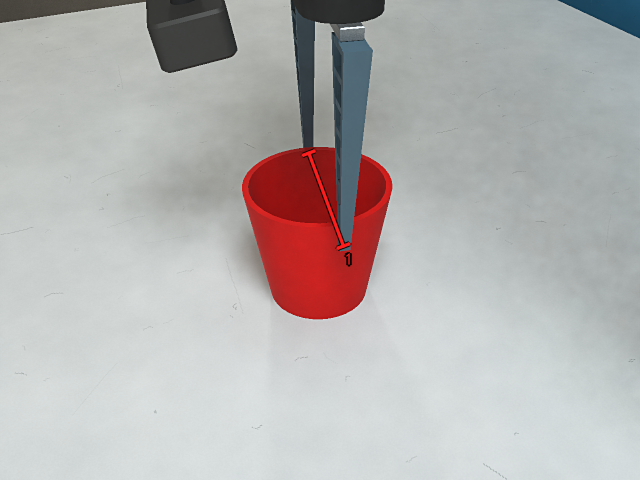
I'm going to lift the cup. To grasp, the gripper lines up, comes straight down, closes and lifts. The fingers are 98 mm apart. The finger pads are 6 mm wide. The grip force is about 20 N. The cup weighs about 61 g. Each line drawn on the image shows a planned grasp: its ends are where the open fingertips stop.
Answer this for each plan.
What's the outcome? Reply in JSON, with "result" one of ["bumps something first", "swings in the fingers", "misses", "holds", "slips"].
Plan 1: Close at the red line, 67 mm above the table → {"result": "holds"}
